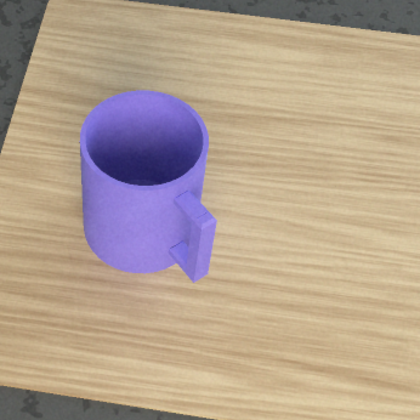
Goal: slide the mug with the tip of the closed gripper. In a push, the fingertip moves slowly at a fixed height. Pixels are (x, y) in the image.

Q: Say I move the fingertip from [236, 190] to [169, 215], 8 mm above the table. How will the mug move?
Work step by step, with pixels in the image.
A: In the image, it goes mostly left.
The center of mass is at [147, 196]. Projected to the push's height, it's at [145, 223].
The push's line passes through the center of mass.
Pushing left, through the center of mass, slides it with almost no turn.
Answer: It slides along with almost no turn.
